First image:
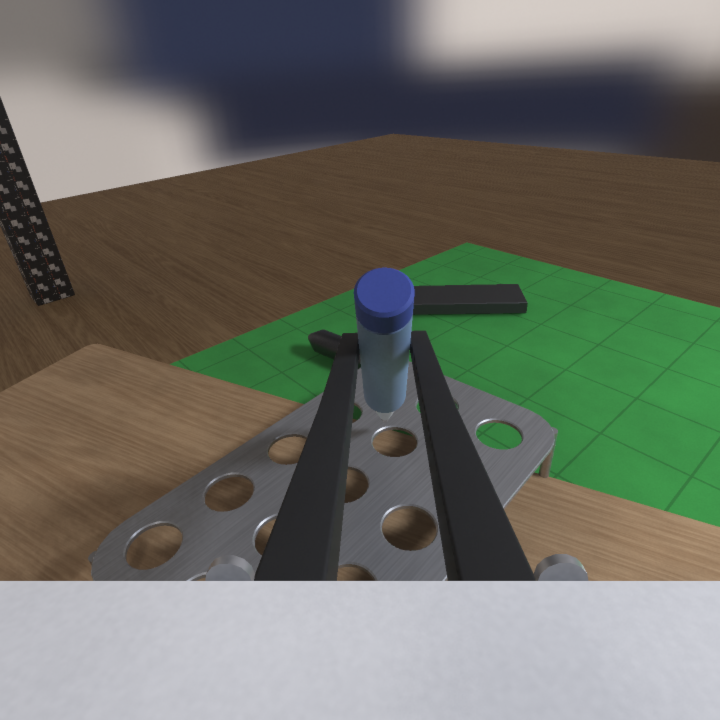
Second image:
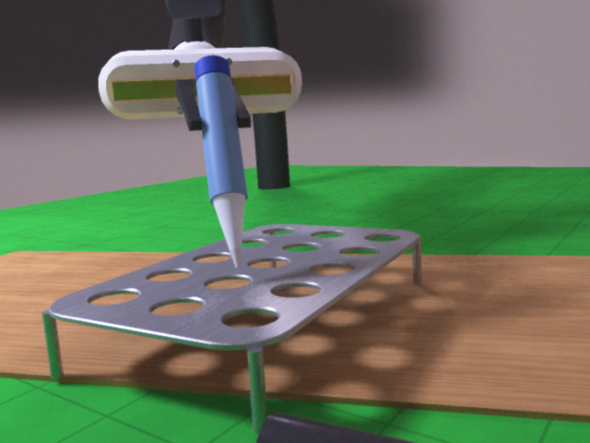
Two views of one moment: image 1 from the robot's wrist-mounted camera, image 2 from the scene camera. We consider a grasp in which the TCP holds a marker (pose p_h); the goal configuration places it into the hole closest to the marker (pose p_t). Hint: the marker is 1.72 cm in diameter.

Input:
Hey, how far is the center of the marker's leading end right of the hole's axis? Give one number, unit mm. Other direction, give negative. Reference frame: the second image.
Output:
+4.5
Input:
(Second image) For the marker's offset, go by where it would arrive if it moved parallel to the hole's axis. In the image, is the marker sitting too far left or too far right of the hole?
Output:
Right
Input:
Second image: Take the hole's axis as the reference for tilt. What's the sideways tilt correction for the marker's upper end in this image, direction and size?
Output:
Right, 3°
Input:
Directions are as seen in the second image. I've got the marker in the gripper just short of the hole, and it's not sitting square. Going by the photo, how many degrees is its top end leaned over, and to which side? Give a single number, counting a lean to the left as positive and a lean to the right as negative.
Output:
3°
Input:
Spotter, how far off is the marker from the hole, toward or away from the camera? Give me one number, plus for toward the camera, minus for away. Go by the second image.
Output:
+5.0 mm
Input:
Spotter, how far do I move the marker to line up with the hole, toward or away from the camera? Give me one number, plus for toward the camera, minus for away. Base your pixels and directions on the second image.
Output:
-5.0 mm
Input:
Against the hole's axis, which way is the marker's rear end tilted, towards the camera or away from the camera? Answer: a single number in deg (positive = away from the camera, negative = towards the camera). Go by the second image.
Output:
+30
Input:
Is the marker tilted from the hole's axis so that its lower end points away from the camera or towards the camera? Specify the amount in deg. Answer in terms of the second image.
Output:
30 degrees towards
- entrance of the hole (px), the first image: (394, 440)
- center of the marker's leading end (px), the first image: (385, 421)
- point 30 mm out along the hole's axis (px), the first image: (393, 387)
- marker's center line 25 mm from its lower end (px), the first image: (384, 400)
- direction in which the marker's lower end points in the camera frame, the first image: [0.06, 0.48, 0.88]
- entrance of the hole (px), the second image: (228, 281)
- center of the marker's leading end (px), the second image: (237, 267)
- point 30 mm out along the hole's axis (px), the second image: (223, 214)
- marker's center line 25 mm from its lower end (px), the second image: (230, 214)
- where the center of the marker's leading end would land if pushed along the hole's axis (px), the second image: (239, 283)
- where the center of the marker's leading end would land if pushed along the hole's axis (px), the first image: (385, 433)
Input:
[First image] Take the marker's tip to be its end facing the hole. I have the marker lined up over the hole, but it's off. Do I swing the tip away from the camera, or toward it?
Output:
Toward the camera.
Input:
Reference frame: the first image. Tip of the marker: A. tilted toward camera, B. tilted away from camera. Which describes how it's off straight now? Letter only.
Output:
B
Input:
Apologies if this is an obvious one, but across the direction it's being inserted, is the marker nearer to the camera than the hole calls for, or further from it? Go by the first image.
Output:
further
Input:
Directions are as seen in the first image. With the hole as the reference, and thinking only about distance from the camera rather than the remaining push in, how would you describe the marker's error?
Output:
Further from the camera than the target
